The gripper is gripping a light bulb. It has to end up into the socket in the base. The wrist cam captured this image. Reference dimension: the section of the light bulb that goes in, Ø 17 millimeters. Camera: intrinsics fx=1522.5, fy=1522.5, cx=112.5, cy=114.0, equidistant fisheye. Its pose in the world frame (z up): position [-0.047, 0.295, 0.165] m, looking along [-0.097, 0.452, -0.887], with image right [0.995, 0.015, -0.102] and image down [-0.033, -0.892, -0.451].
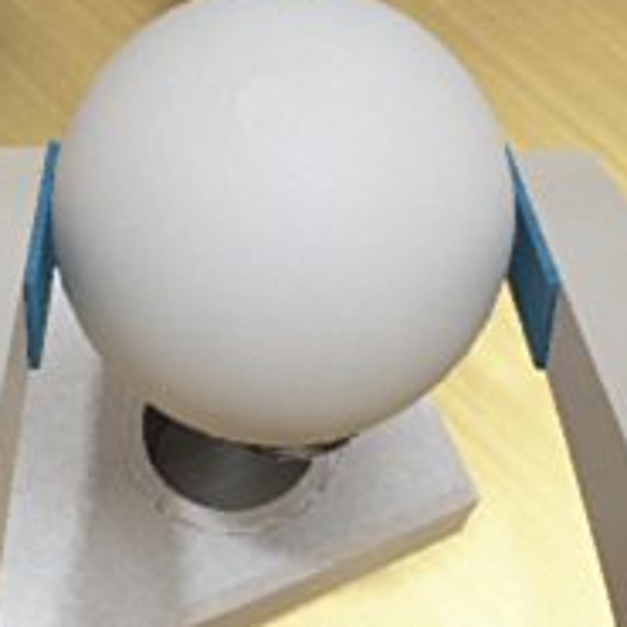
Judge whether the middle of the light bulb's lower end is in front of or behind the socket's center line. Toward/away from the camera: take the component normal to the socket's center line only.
behind
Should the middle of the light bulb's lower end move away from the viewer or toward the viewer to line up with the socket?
toward
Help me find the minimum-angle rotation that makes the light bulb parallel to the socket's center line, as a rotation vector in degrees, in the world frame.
[0, 2, 0]
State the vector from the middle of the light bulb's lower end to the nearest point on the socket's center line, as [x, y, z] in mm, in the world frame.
[-6.1, -0.9, 0.0]
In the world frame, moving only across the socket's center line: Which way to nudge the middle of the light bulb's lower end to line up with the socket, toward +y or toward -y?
-y
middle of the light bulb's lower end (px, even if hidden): (295, 374)
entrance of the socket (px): (231, 423)
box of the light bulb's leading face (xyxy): [209, 294, 381, 457]
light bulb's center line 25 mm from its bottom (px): (287, 273)
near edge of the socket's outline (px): (234, 511)
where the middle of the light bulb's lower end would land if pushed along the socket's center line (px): (294, 413)
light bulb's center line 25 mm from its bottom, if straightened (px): (298, 275)
